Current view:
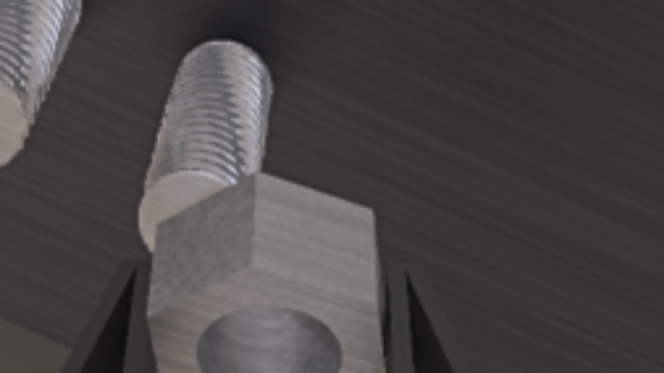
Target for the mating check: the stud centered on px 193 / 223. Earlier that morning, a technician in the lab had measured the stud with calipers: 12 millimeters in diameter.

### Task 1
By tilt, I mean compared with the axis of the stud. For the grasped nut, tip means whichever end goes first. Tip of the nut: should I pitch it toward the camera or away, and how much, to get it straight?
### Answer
Away, 16°

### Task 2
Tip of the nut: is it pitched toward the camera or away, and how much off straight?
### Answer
Toward, 16°

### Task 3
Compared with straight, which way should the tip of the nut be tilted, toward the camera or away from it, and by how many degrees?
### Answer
Away from the camera, 16°

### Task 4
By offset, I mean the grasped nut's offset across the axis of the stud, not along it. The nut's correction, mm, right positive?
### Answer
-7.9 mm

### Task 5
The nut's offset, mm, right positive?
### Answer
7.9 mm

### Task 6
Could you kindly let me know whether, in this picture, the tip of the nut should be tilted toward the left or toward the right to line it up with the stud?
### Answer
The tip should be tilted toward the right.

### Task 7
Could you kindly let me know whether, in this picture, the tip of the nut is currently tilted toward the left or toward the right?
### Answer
The tip is tilted toward the left.

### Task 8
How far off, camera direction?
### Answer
8.6 mm too close to the camera.

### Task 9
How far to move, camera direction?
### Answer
8.6 mm away from the camera.
